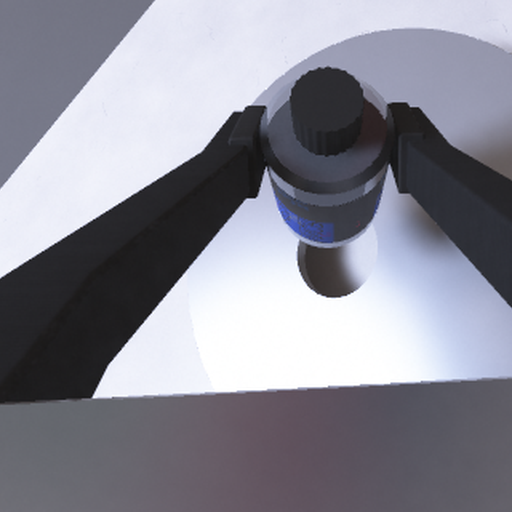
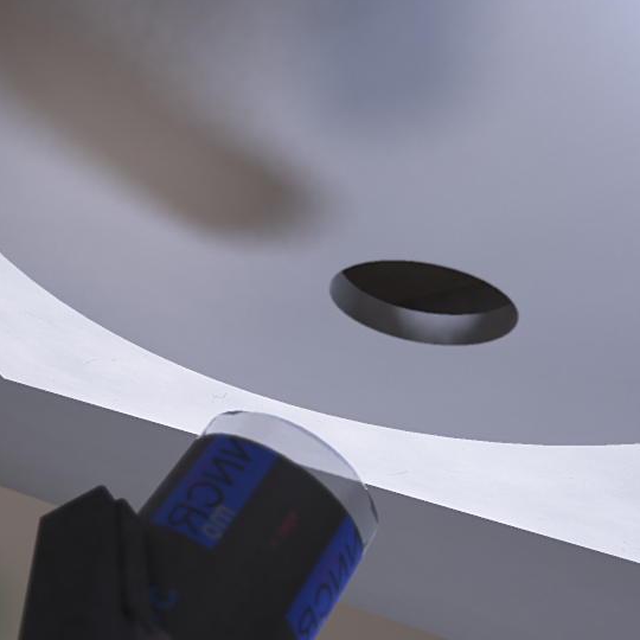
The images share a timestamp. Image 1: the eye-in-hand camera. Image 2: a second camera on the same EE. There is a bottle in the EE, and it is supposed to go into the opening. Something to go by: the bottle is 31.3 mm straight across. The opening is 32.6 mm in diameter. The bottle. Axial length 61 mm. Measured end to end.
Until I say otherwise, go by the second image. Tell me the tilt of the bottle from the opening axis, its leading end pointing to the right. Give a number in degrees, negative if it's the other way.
15
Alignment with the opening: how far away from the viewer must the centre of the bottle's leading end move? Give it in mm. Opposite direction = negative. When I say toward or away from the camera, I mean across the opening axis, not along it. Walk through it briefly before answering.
The second image: leading end at (291,471), opening at (418,305)
The first image: leading end at (328,196), opening at (336,249)
Let g be the gap along the axis, d the offset away from the second image's camera, and s the offset to the right in the second image
s ≈ -13.5 mm
In the second image it looks 31.4 mm out along the axis: 0.89 g + 0.45 d + 0.02 s = 31.4
In the first image it looks 8.9 mm out along the axis: 0.43 g + 0.89 d + 0.12 s = 8.9
Solving: g = 39.2 mm, d = -7.1 mm
So: 7.1
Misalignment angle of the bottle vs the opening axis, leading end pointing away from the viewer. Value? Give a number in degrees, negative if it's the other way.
18
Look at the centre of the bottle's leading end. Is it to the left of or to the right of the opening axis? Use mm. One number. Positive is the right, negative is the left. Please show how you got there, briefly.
Leading end at (291,471), opening at (418,305)
Gap along the axis ≈ 39.3 mm
Pushed straight in, it lands at (346,272)
Its miss has a component of 78.1 px to the left
Scale that way ≈ 5.76 px/mm
Offset = 78.1 / 5.76 = 13.6 mm
So: -13.6
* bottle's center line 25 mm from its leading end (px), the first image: (328,165)
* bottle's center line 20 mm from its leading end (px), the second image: (229,563)
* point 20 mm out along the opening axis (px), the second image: (395,403)
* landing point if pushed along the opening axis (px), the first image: (370,227)
